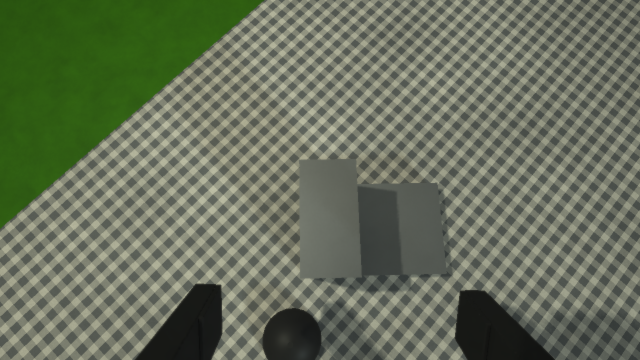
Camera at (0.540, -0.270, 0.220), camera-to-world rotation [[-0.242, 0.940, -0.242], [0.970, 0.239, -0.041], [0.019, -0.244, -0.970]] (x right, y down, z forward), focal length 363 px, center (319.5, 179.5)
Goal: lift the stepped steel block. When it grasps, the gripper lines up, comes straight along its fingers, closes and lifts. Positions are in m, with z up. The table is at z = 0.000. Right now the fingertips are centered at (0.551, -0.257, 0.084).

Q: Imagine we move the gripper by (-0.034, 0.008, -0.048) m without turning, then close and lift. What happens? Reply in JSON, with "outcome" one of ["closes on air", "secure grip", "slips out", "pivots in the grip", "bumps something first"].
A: {"outcome": "secure grip"}

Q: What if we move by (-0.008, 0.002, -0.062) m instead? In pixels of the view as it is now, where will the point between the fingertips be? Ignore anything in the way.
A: (338, 285)

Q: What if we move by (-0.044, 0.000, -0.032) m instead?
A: (356, 207)
